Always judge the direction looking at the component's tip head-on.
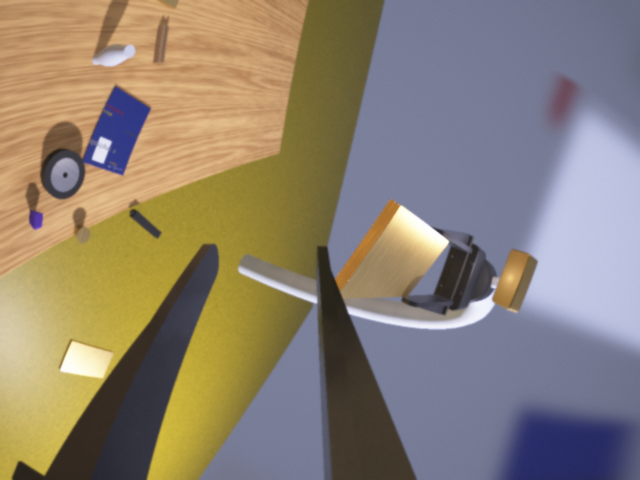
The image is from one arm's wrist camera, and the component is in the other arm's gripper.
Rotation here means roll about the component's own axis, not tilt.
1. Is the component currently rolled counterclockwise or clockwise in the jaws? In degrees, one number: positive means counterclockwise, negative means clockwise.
-18
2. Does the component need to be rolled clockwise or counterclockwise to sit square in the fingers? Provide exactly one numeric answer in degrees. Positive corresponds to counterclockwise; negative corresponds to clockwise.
18
